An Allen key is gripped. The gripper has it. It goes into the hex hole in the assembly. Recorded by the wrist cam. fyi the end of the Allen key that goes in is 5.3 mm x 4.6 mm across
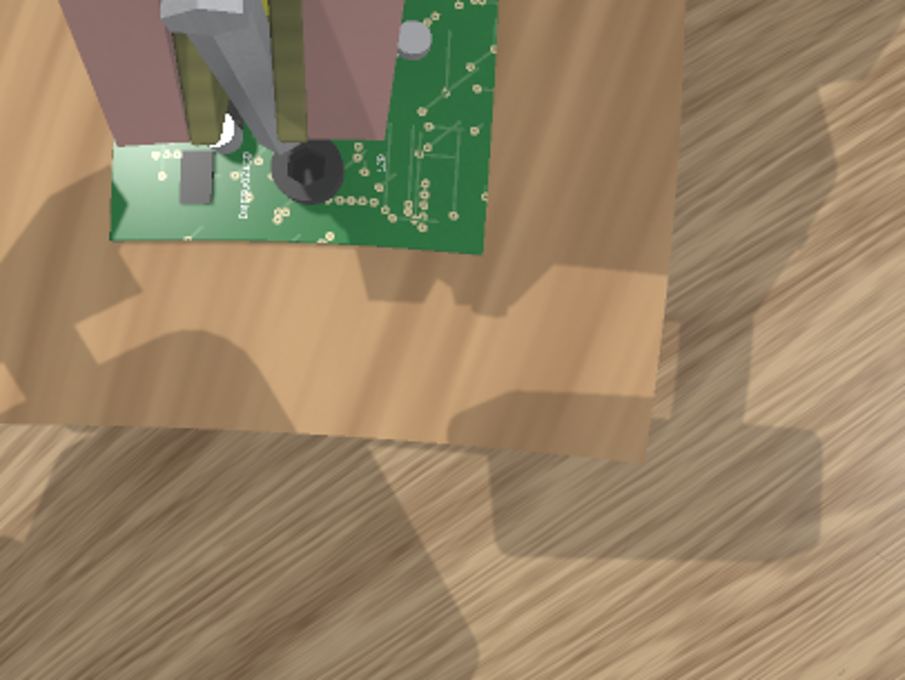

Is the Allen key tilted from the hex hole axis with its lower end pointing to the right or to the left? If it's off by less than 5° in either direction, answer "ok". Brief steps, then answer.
Lower end at [280, 134]
30 mm back along its center line: [248, 67]
If it were straight, that would be at [236, 72]
The difference has a component of 12.5 px to the right
At about 12.5 px/mm, that's 12.5 / 12.5 = 1.0 mm
Its back end leans asin(1.0 / 30) = 2° that way, so its lower end points to the left
So: ok
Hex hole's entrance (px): [306, 166]
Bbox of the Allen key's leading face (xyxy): [260, 113, 300, 154]
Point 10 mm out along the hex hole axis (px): [299, 156]
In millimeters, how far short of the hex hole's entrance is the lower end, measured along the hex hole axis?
Can't tell exactly when looking along the axis: about 22 to 35 mm. A side view would settle it.
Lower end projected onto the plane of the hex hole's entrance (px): [300, 161]
